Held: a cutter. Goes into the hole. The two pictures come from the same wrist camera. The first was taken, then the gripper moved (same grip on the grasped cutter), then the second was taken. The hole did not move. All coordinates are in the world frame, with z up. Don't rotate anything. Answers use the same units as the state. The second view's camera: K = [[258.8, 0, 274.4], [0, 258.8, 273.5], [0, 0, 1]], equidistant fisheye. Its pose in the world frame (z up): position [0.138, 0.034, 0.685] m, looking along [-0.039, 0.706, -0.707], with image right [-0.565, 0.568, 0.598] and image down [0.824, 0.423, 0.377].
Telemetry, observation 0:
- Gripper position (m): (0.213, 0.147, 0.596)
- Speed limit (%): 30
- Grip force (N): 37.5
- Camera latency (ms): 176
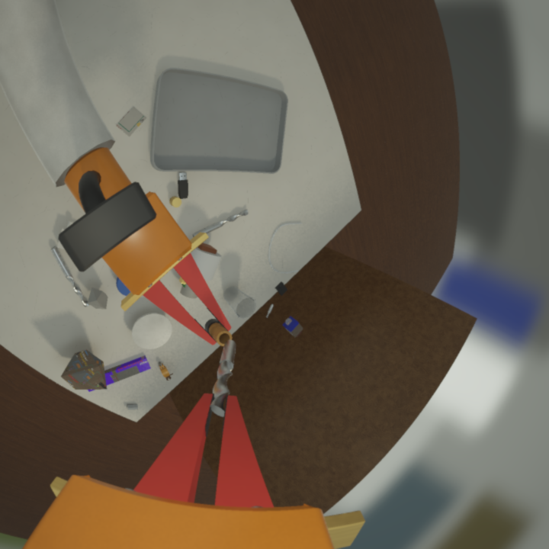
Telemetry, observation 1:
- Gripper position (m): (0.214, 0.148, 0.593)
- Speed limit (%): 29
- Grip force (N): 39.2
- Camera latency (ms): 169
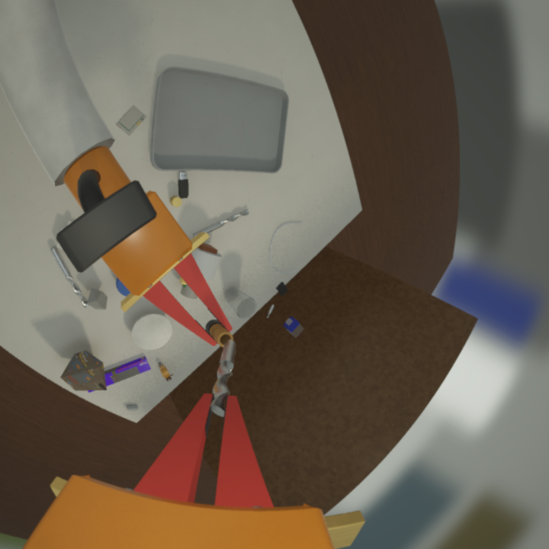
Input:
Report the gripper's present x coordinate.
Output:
0.214 m
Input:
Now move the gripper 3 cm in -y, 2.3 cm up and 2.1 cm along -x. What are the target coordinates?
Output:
(0.193, 0.118, 0.616)
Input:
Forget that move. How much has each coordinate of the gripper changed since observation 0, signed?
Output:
(0.001, 0.001, -0.003)
